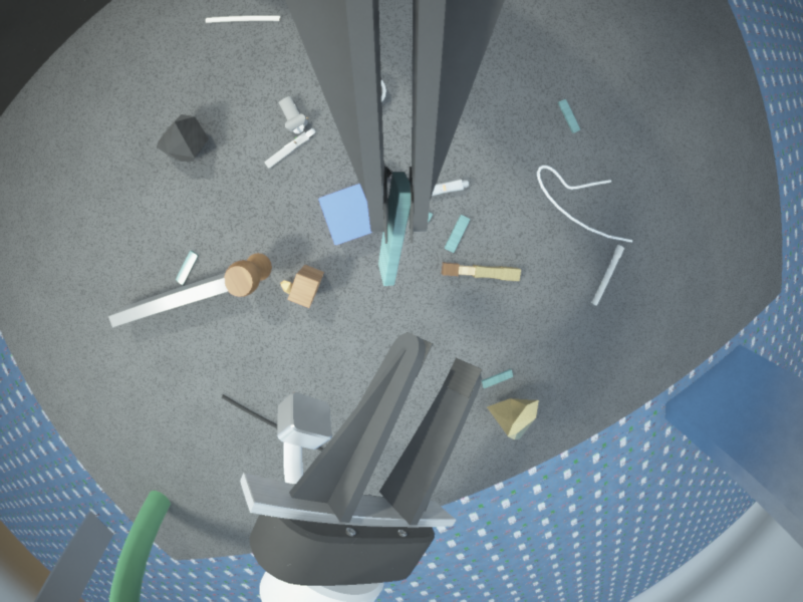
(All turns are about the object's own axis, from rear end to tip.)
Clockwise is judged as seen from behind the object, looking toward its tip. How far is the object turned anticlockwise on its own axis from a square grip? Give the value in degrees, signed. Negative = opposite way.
12
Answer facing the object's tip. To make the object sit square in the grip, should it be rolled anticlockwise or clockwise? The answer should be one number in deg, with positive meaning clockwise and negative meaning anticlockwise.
-12
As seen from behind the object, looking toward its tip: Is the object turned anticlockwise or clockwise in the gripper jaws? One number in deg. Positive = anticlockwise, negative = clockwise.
12
